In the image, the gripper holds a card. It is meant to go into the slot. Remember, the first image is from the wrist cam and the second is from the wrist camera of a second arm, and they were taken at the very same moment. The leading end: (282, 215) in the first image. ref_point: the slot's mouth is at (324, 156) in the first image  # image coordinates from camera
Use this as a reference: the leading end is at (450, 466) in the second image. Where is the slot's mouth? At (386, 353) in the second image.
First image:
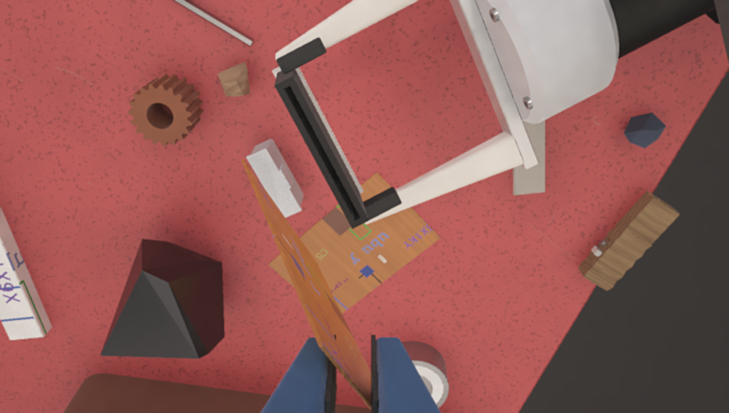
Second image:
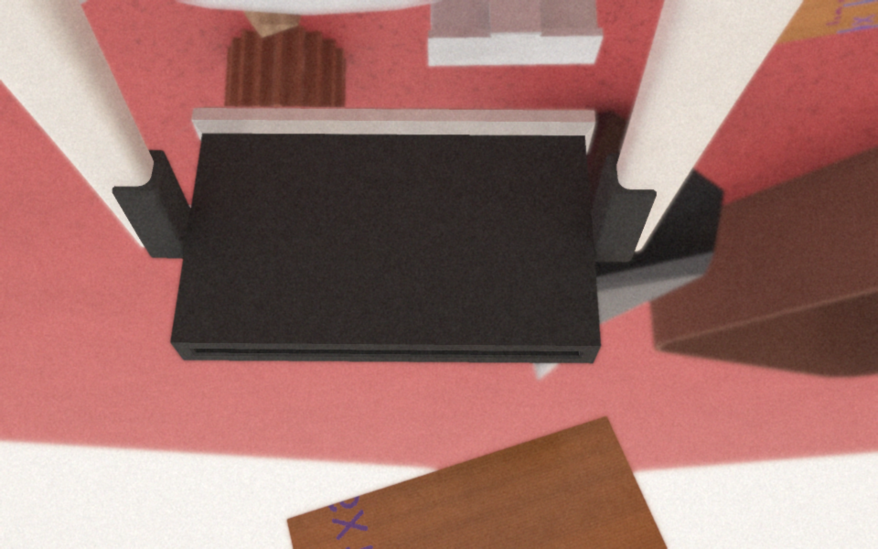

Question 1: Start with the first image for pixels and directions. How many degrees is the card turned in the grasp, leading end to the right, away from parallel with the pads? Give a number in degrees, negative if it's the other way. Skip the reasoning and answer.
-20
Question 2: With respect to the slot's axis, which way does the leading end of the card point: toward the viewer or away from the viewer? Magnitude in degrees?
14° toward
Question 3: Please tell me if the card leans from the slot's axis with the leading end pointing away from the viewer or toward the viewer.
Toward
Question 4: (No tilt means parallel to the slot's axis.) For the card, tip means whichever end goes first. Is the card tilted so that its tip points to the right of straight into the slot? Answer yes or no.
no
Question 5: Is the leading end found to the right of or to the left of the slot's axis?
Left
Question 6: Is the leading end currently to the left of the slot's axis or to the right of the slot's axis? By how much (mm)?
15.9 mm left
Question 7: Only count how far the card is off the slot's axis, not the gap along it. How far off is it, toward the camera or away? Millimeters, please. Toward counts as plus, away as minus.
-17.8 mm
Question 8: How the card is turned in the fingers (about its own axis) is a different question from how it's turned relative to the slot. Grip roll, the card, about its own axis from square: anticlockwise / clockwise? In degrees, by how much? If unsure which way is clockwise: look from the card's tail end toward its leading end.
25° anticlockwise
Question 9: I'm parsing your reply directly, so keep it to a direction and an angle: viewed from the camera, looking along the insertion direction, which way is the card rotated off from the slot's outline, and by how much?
counterclockwise 2°
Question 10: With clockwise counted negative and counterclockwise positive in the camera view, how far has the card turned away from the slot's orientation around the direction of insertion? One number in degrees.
+2°
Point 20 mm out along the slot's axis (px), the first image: (326, 171)
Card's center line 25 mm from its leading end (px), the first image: (301, 256)
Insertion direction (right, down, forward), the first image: [-0.11, -0.34, 0.93]
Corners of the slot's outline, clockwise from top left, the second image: (193, 349), (579, 352), (577, 357), (197, 354)
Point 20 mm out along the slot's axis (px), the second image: (381, 494)
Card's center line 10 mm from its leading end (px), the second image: (470, 525)
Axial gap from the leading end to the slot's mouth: 10.7 mm
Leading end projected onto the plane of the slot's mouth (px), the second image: (450, 401)
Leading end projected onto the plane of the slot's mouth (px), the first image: (282, 205)
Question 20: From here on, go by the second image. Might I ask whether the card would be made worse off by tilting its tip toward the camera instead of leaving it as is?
No
